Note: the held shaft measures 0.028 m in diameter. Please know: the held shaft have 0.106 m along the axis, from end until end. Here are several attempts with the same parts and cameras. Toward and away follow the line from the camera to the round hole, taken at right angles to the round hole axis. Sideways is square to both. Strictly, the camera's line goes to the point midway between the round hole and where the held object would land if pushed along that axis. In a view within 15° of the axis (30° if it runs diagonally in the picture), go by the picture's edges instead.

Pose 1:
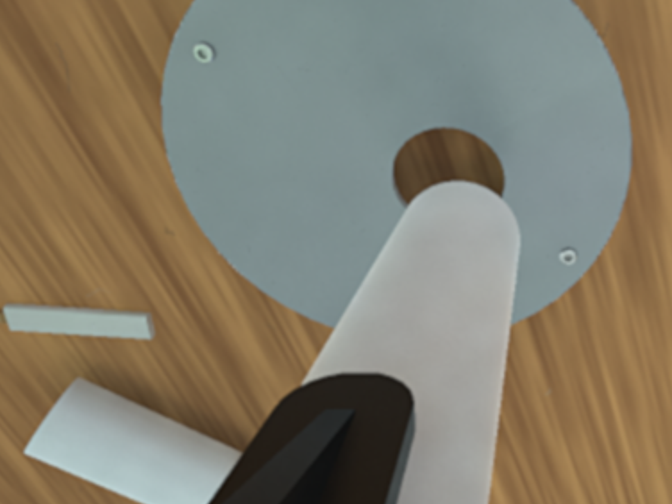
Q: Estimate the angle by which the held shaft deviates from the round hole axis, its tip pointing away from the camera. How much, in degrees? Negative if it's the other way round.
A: +10.2
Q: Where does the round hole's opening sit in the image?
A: [448, 179]
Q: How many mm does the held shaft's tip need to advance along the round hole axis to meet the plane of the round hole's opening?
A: 30 mm

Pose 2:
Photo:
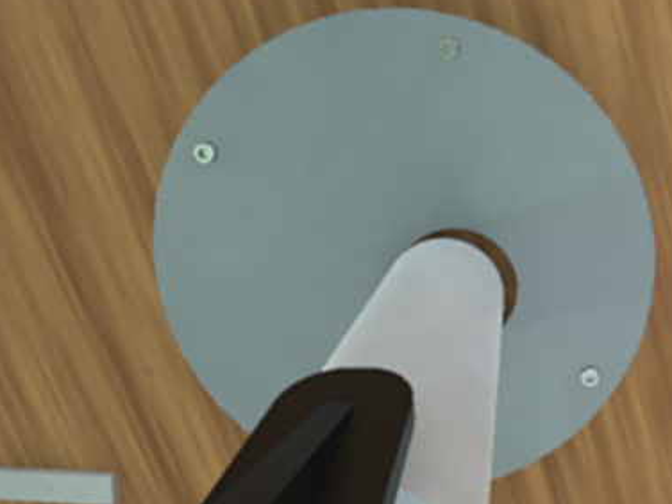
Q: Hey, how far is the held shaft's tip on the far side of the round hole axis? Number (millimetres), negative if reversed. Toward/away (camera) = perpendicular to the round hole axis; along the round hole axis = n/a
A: +1
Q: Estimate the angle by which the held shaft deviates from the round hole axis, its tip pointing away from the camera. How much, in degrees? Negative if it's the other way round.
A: +2.9
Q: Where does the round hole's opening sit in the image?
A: [456, 288]
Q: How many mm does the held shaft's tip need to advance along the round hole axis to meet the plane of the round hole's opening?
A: 6 mm
